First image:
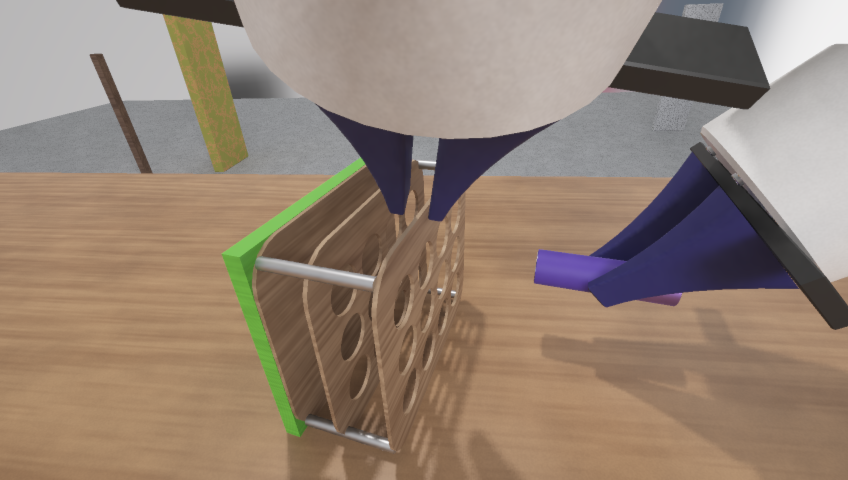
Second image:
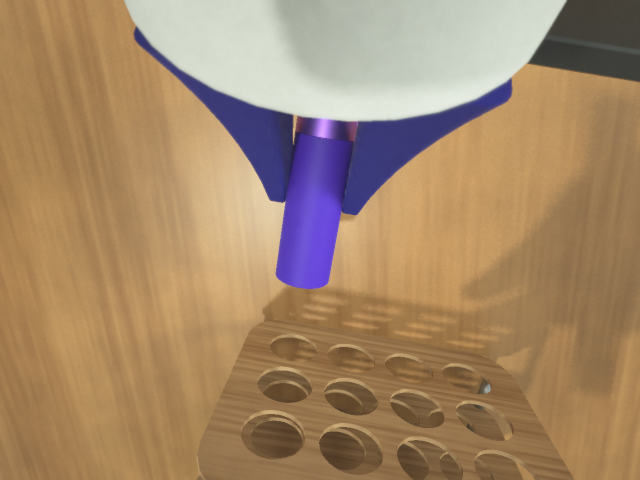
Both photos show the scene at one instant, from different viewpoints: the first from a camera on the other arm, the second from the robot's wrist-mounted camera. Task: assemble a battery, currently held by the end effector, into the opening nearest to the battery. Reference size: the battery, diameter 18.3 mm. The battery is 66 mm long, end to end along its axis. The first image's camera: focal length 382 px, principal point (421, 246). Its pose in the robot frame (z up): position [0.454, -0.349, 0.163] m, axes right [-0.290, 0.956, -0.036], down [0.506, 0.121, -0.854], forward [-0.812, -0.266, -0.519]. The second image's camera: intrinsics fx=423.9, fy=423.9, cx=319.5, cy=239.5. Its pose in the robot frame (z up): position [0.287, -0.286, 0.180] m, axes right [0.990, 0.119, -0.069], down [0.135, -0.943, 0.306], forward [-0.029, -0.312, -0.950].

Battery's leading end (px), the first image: (535, 266)
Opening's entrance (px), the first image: (455, 253)
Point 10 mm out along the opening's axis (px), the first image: (473, 256)
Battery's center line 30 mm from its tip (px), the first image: (597, 275)
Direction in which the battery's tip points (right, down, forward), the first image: [-0.94, -0.14, 0.30]
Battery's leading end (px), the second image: (302, 277)
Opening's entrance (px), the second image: (285, 383)
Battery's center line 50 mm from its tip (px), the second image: (326, 127)
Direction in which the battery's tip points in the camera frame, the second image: [-0.16, 0.94, 0.31]
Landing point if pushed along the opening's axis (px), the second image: (285, 383)
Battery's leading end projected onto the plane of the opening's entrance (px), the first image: (455, 254)
